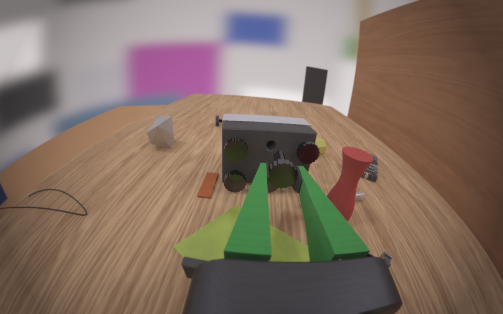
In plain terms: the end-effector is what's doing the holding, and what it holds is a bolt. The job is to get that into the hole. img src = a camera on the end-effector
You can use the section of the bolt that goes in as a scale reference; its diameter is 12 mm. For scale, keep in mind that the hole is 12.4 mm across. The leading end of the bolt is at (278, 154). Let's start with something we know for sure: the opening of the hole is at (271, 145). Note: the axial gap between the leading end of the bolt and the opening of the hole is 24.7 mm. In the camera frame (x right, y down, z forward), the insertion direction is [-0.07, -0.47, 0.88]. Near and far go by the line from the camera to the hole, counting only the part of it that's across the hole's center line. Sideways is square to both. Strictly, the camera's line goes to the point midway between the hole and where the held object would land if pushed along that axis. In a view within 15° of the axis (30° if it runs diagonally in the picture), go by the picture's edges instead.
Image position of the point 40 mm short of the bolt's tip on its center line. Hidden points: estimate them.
(282, 172)
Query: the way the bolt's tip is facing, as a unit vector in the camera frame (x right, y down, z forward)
[0.06, -0.46, 0.89]
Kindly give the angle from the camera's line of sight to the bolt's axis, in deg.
26°
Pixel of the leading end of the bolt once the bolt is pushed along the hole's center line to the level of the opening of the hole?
(274, 146)
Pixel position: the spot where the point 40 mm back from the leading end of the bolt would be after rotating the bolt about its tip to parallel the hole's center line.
(287, 173)
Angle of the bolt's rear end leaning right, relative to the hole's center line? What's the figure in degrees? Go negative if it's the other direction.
-6
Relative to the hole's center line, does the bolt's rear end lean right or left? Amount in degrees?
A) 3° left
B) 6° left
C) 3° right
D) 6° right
B
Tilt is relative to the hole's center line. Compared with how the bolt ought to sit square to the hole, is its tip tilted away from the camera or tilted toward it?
Away from the camera
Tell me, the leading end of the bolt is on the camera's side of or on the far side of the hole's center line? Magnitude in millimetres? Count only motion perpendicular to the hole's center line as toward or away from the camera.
far side, 2.6 mm
